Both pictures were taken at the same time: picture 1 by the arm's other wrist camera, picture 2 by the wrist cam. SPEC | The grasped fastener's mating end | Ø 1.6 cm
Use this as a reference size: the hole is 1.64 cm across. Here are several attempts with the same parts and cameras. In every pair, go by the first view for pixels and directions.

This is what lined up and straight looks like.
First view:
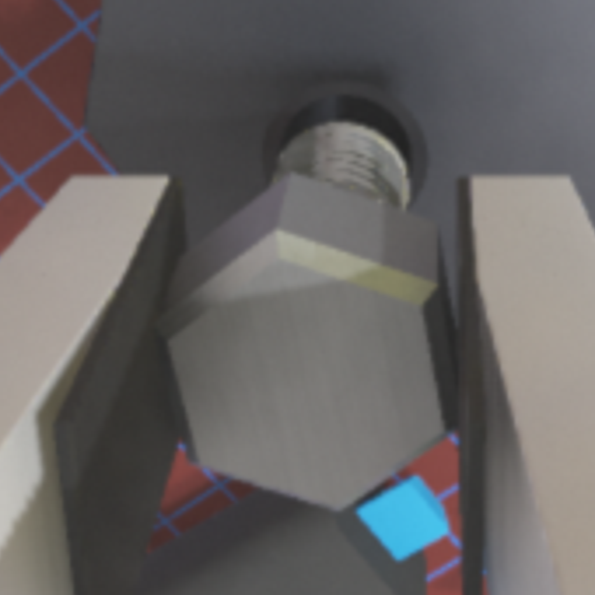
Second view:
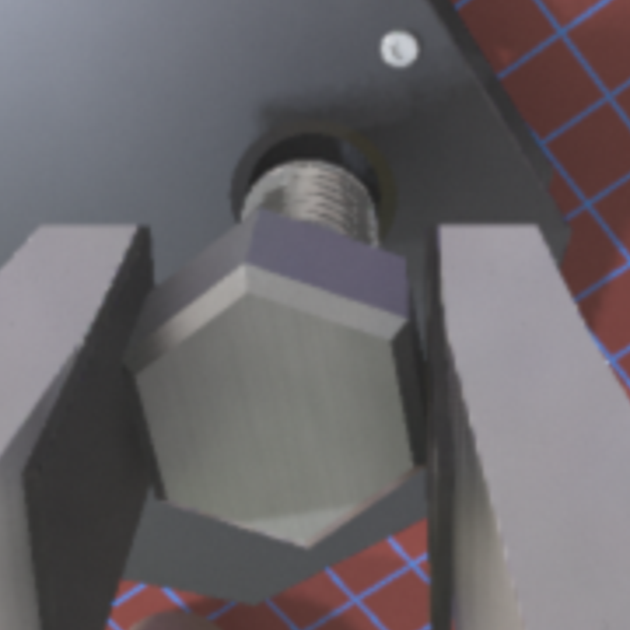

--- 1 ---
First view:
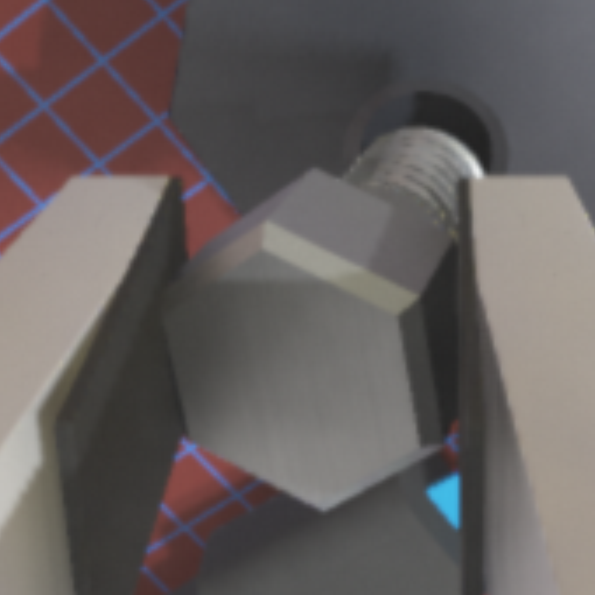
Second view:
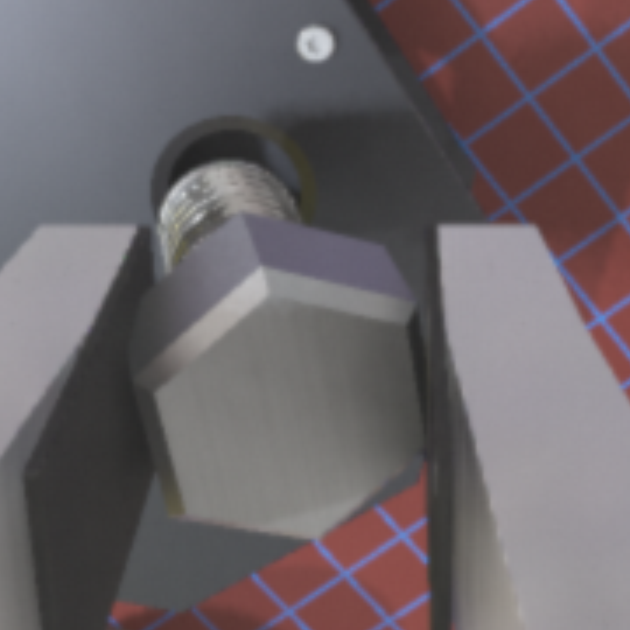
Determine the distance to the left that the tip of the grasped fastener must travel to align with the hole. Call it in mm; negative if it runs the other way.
0.0
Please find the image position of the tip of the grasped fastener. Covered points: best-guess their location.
(423, 187)
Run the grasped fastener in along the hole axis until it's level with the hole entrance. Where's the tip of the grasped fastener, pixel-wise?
(426, 155)

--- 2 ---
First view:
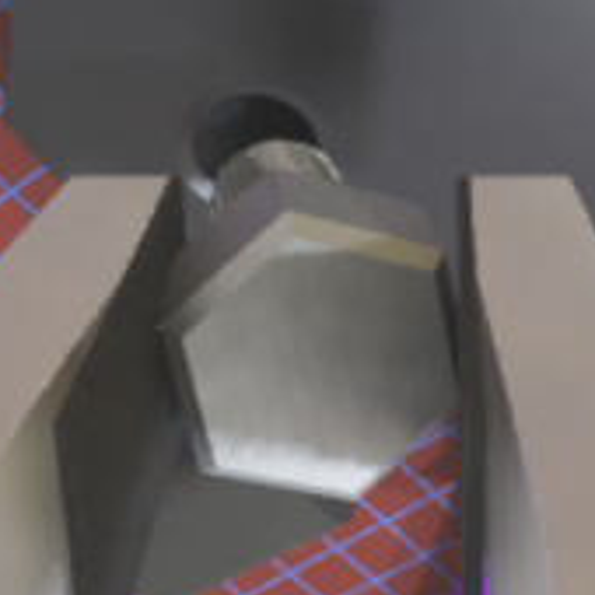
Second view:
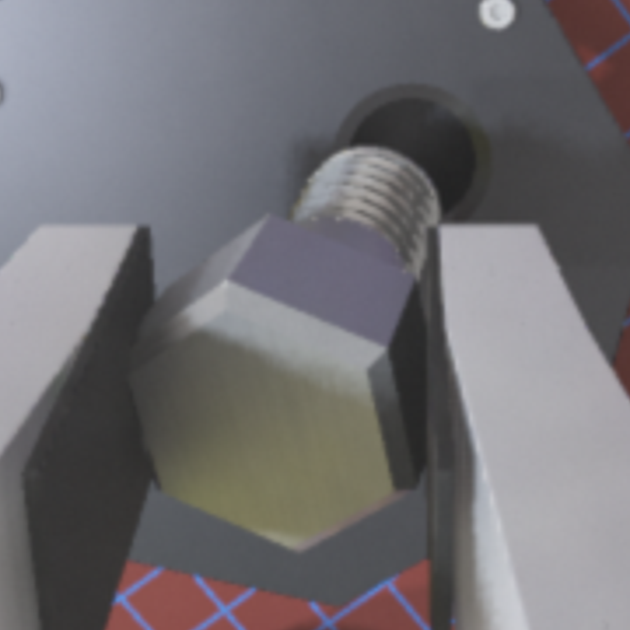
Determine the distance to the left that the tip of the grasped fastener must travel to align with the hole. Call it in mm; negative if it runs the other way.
3.7
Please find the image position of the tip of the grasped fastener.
(276, 202)
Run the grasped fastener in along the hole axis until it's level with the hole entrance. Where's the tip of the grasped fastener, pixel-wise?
(288, 137)

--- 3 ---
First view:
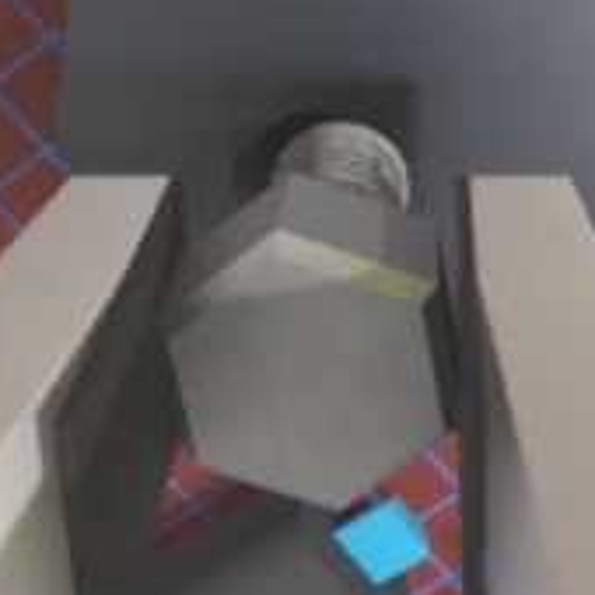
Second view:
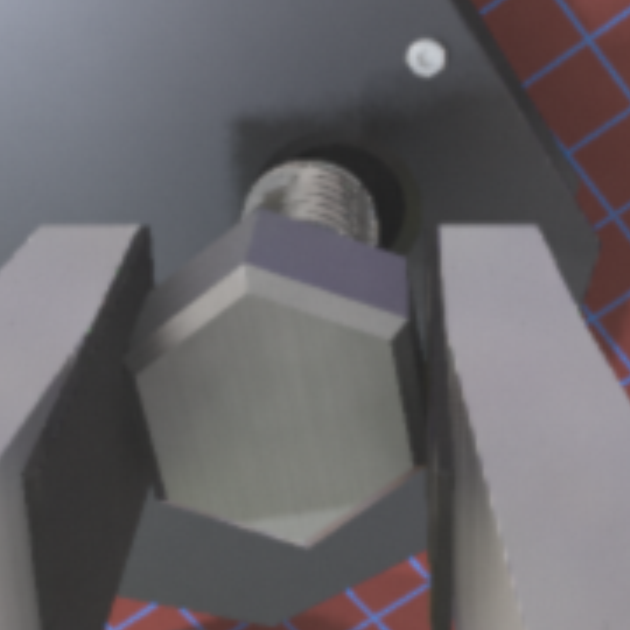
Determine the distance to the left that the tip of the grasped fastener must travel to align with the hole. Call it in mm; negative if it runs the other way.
2.9
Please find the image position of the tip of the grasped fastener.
(341, 182)
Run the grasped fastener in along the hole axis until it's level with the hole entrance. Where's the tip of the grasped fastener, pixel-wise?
(342, 175)

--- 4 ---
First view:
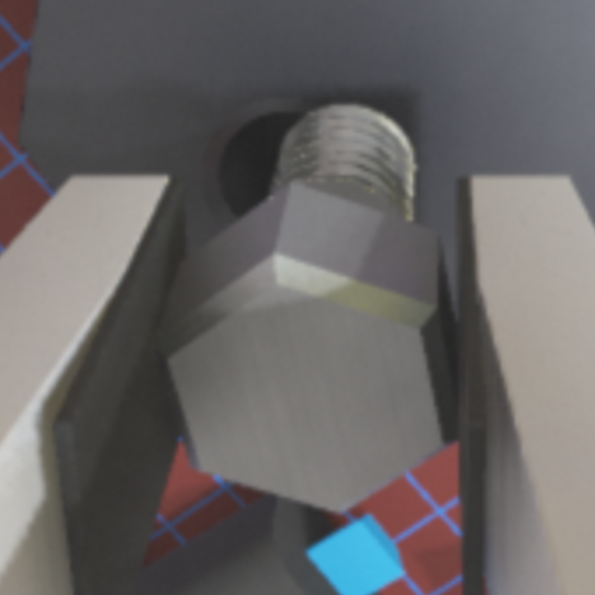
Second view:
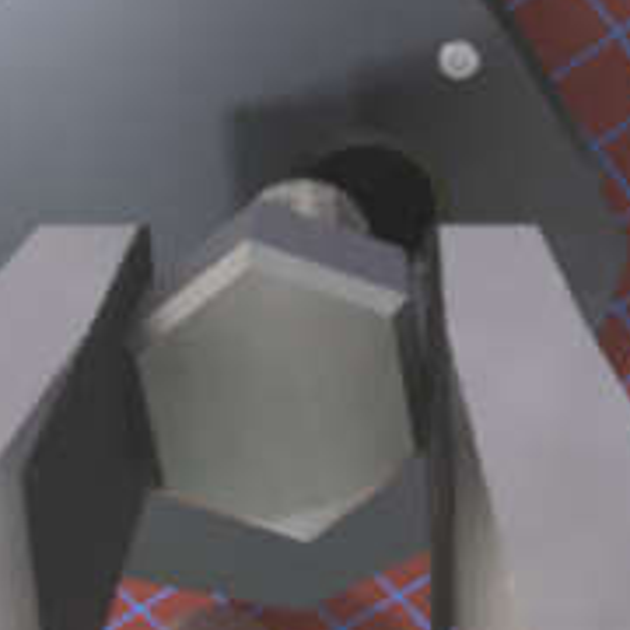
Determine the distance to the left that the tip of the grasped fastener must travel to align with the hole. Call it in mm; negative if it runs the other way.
6.4
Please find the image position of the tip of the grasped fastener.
(347, 161)
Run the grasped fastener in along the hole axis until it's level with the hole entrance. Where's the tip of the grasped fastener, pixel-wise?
(348, 155)

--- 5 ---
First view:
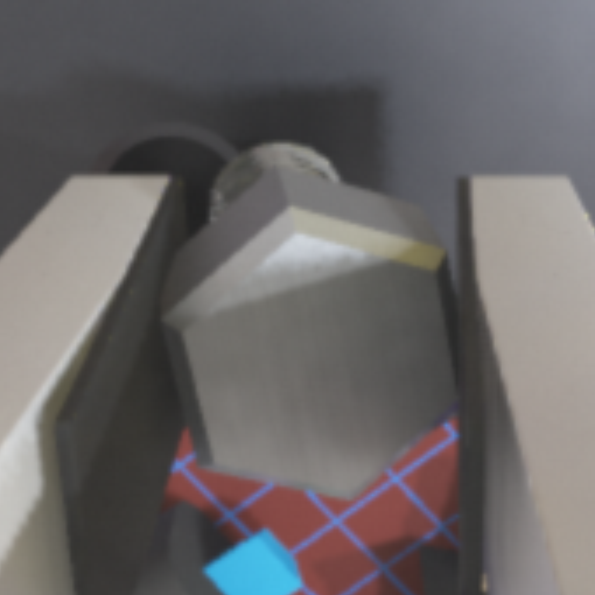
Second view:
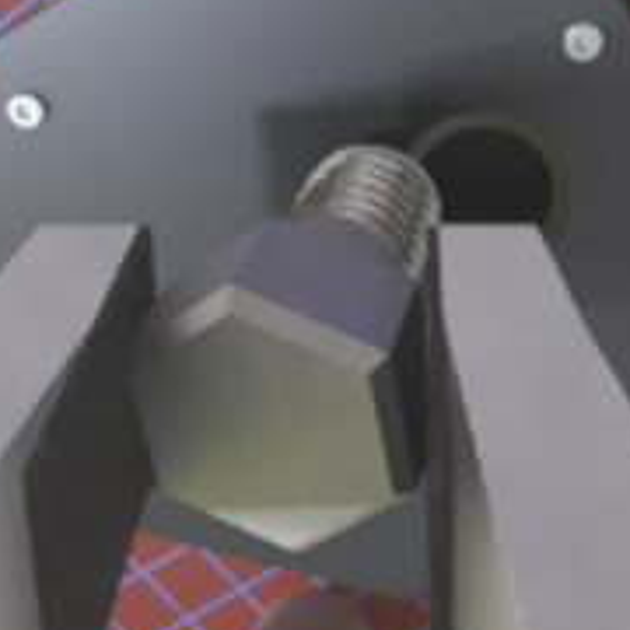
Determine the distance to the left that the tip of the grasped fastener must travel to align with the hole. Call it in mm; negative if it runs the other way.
12.1
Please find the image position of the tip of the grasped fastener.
(276, 204)
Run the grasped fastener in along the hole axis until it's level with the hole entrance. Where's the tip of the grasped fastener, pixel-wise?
(276, 196)
